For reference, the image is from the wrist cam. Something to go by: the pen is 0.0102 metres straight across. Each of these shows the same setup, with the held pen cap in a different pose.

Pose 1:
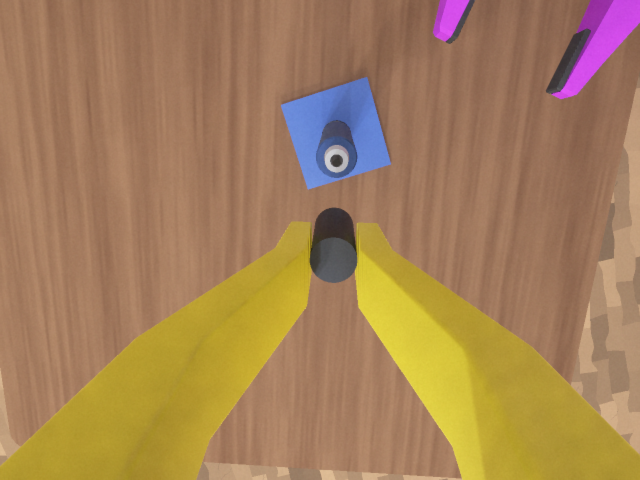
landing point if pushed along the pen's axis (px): (334, 221)
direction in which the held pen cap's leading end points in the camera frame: [0.03, -0.29, 0.96]

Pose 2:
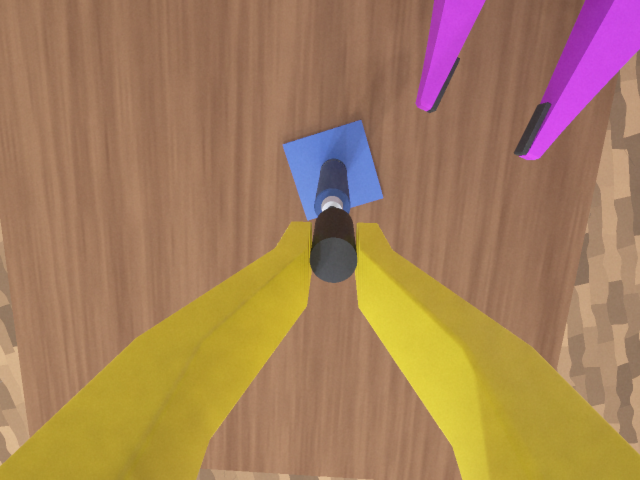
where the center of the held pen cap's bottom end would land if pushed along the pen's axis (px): (334, 208)
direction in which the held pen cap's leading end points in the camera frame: [0.03, -0.29, 0.96]

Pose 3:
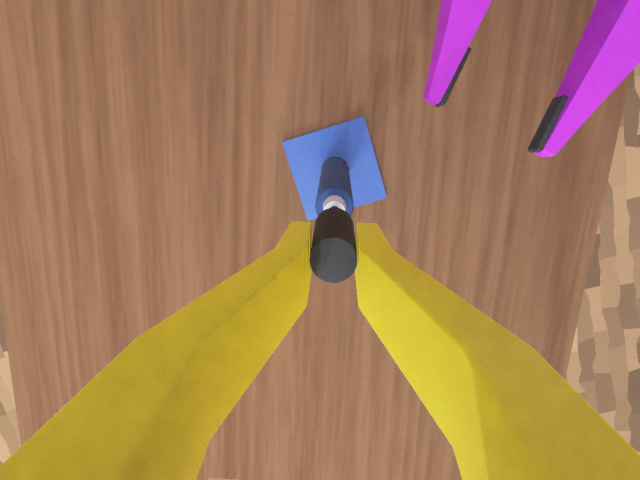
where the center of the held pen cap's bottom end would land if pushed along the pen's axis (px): (334, 215)
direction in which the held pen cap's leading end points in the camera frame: [0.03, -0.29, 0.96]

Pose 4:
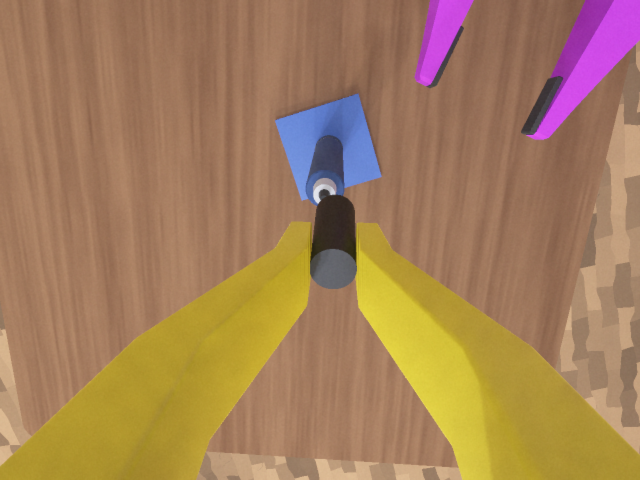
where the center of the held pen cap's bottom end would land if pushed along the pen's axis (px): (335, 199)
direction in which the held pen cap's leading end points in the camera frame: [0.04, -0.49, 0.87]

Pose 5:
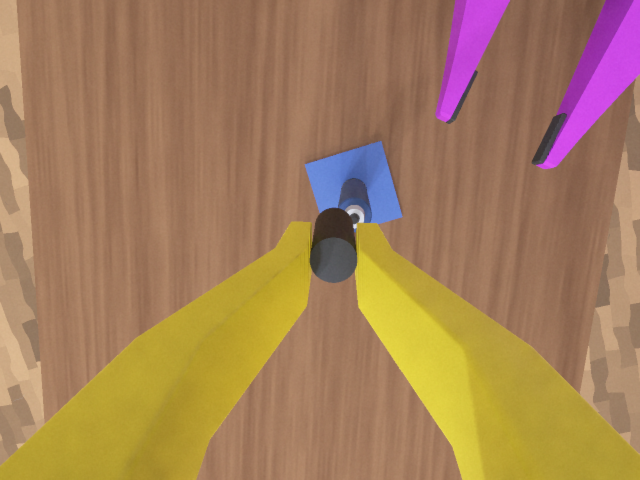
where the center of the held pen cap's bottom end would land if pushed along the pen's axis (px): (337, 211)
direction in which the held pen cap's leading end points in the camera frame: [0.03, -0.29, 0.96]

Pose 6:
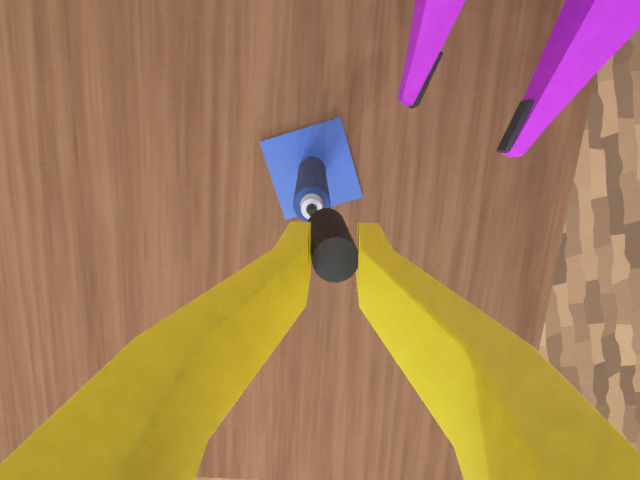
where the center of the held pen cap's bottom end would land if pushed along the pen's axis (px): (324, 212)
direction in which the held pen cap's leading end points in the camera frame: [-0.06, -0.28, 0.96]

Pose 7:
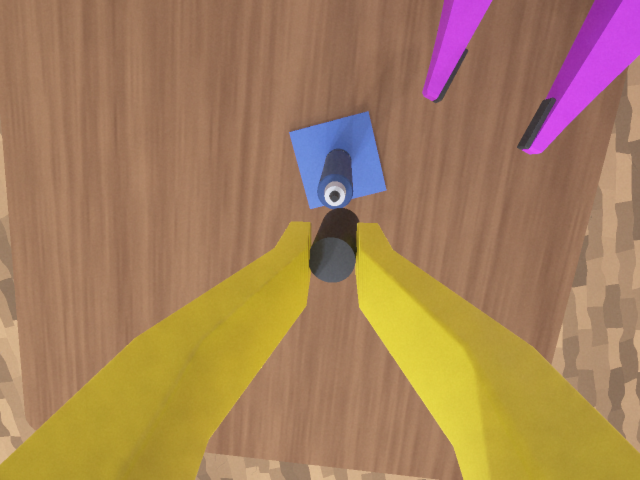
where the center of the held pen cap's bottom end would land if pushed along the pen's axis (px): (341, 206)
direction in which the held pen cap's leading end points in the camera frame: [0.11, -0.28, 0.95]

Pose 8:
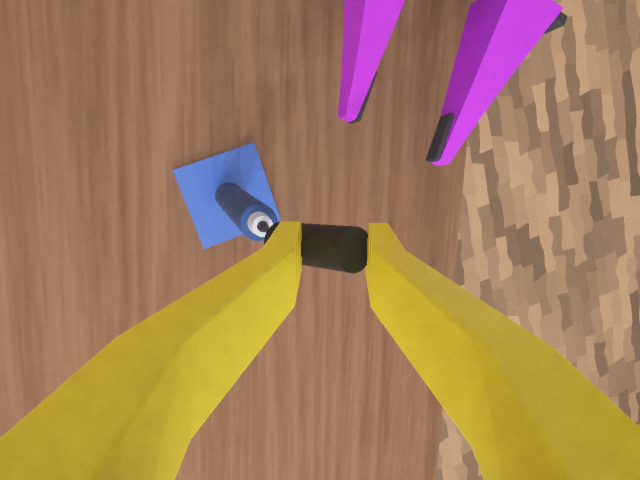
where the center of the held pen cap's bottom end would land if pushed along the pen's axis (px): (265, 228)
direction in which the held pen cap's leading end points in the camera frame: [-0.64, -0.06, 0.77]
